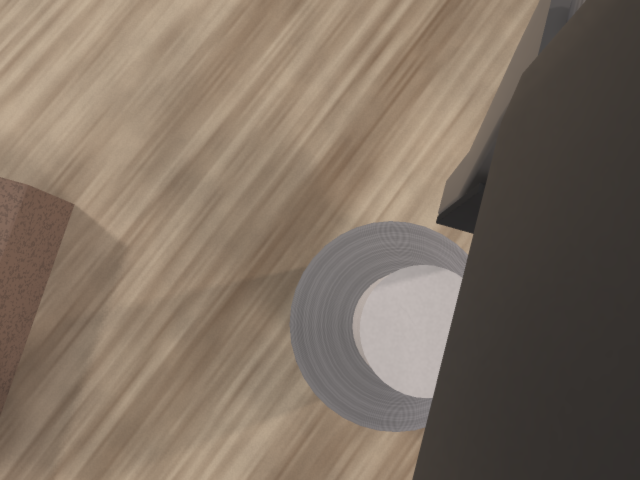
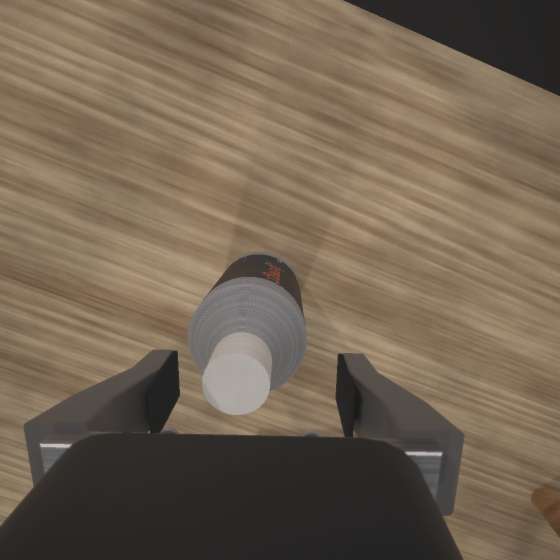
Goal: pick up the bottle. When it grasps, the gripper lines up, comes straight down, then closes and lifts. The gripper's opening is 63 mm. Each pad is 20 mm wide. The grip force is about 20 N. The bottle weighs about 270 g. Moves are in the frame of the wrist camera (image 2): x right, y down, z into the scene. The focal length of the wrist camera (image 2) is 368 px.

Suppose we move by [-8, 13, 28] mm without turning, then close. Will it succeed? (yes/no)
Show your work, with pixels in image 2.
Open fingertips: [178, 384] and [310, 387]
Their height above the table: 129 mm
Way in: clear.
The fingers overlap it by 22 mm from their tips.
Width at the pads: 26 mm
Once gripped, the pads press on it about 15° from head-on.
Weight: about 270 g
Center of mass: [254, 314], 9 mm horizontally from the middle of where it's gripped
The pads can hold that.
Answer: yes
